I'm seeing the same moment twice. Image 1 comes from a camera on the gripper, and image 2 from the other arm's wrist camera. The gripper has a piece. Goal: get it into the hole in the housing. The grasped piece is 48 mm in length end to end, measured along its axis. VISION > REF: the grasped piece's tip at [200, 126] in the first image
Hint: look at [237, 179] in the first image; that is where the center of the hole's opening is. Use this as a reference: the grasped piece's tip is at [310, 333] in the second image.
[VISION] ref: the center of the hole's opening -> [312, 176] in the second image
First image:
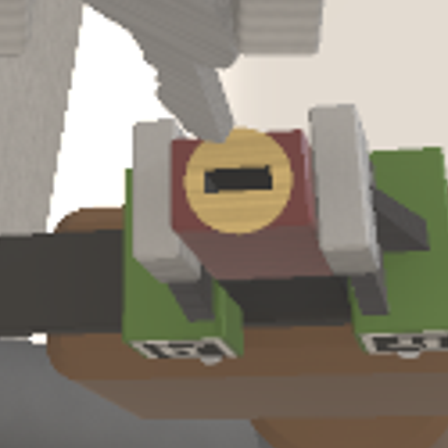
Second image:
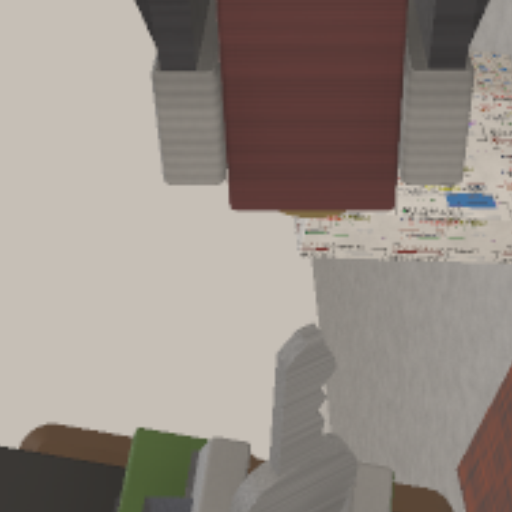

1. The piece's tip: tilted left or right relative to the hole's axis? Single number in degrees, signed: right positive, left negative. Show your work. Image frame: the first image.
Tip at [200, 126]
30 mm back along its center line: [156, 16]
If it were straight, that would be at [135, 23]
The difference has a component of 20.9 px right
At about 10.04 px/mm, that's 20.9 / 10.04 = 2.1 mm
Its rear end leans asin(2.1 / 30) = 4° that way, so its tip points left
So: -4
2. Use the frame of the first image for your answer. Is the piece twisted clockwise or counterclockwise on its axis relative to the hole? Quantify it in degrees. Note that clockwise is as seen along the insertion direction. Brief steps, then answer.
Across its tip, its midline runs from [194, 135] to [206, 116]
Matched to the hole, that would run from [200, 137] to [200, 115]
So it's rolled about 32° clockwise
So: 32° clockwise
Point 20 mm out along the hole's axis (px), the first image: [207, 130]
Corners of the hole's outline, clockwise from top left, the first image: [204, 170], [271, 165], [272, 189], [204, 193]
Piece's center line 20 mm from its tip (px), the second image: [301, 425]
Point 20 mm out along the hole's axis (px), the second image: [312, 295]
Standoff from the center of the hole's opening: 25.5 mm
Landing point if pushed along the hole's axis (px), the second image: [310, 184]
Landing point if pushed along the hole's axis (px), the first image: [240, 189]
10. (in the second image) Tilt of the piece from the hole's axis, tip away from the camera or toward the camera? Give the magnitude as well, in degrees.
1° toward
